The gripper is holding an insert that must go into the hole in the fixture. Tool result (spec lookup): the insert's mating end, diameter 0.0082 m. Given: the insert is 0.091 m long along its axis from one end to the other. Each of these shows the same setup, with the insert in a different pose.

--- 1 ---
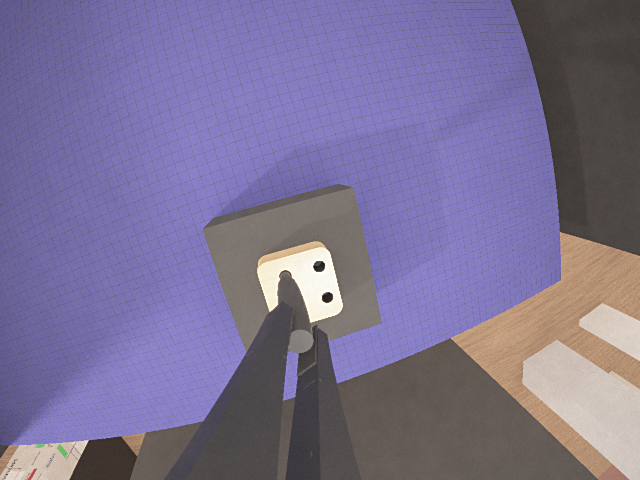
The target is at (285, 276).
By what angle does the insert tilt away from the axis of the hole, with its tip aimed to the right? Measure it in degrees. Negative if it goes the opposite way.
0.0

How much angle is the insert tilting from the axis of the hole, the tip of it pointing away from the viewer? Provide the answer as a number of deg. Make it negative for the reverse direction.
0.0

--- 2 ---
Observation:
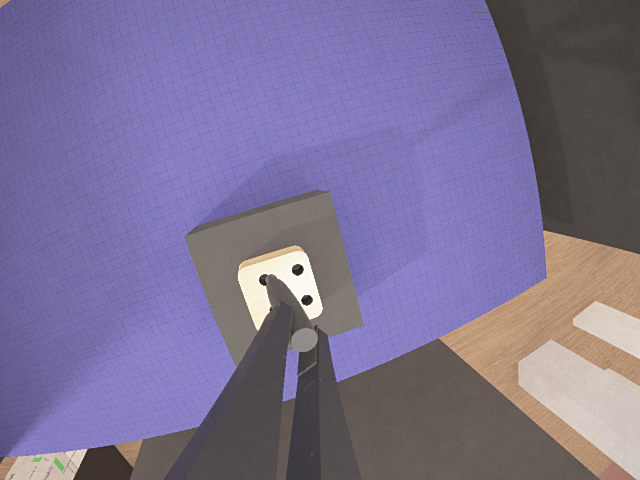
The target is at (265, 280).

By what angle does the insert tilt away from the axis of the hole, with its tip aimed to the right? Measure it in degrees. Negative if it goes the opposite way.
-5.8

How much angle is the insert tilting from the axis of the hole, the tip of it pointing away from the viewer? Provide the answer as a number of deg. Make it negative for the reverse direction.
-1.4

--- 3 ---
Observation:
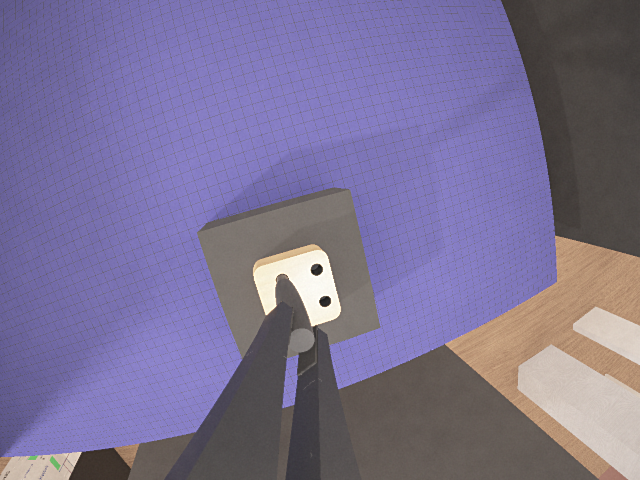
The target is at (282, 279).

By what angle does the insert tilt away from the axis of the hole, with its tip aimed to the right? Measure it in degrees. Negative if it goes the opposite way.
-0.1

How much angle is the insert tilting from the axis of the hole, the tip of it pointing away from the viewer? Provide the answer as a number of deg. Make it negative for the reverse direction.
-0.2

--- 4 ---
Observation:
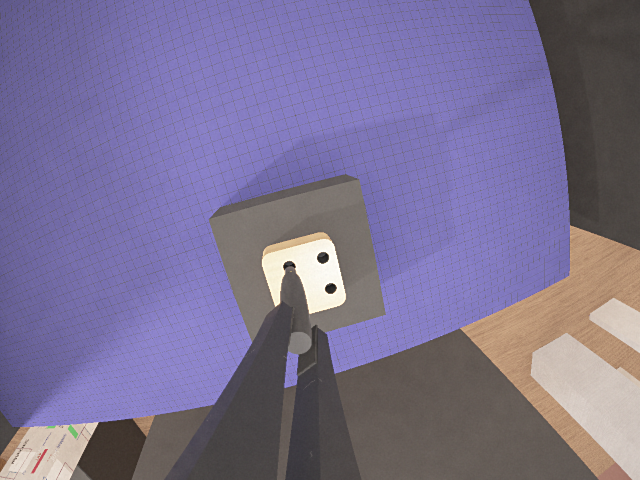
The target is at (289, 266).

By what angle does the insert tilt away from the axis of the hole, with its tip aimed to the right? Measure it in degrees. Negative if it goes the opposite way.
0.2

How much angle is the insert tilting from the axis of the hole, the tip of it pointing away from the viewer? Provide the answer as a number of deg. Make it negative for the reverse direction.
-0.1

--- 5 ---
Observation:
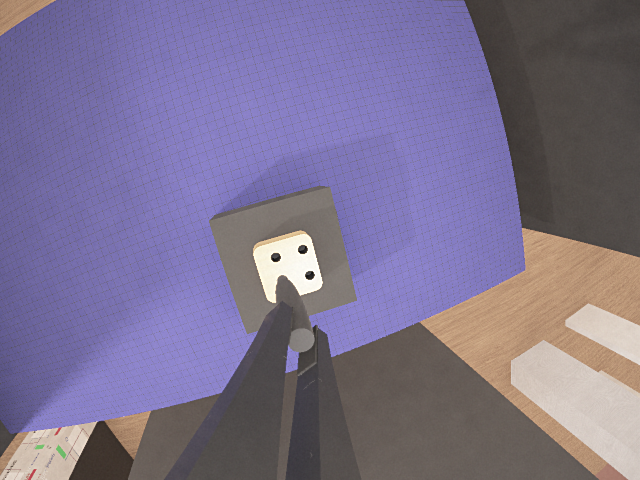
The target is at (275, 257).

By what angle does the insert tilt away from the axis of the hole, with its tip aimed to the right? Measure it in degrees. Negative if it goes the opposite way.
0.0

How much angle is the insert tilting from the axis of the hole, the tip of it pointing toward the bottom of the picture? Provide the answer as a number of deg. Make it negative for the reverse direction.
0.0

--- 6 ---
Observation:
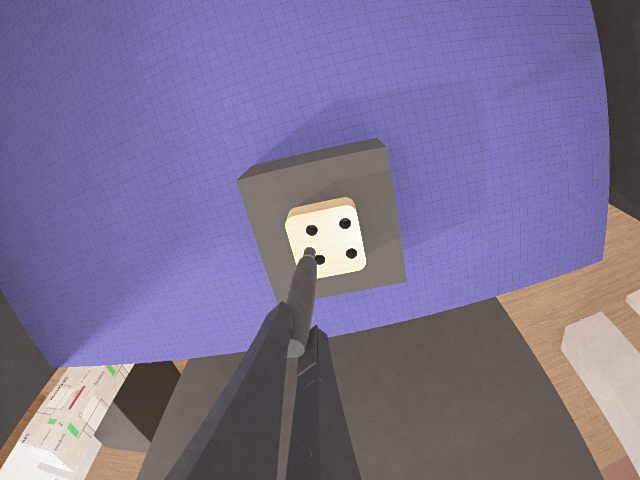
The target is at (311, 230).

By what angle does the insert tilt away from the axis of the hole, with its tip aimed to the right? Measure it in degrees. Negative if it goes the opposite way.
1.9

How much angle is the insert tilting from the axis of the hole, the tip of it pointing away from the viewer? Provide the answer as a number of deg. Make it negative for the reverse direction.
-2.7

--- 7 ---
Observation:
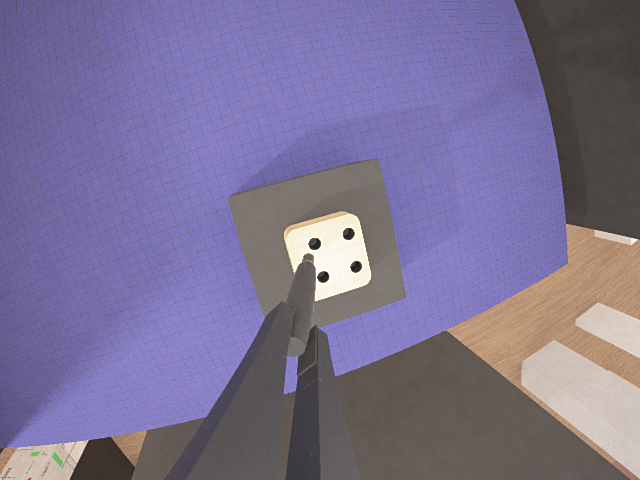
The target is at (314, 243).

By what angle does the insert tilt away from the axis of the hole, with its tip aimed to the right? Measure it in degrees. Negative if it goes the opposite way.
14.1

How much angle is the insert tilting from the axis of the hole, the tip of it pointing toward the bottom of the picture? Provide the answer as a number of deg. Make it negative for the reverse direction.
-12.6

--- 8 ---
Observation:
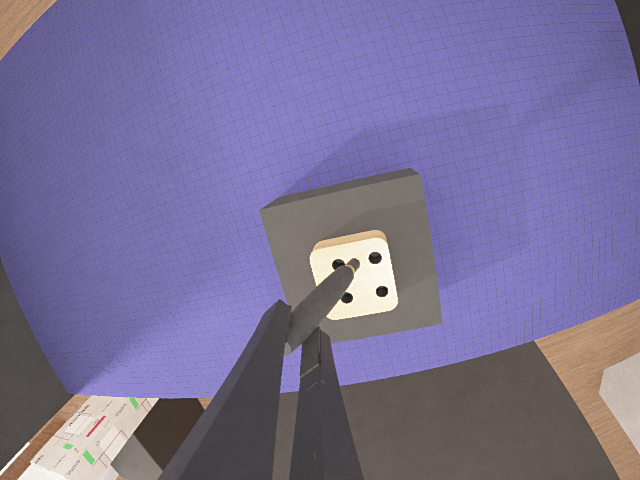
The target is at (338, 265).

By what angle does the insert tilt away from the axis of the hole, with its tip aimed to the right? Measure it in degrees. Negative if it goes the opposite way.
18.5

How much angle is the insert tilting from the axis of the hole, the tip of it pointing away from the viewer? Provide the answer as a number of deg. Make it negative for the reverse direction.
-9.4
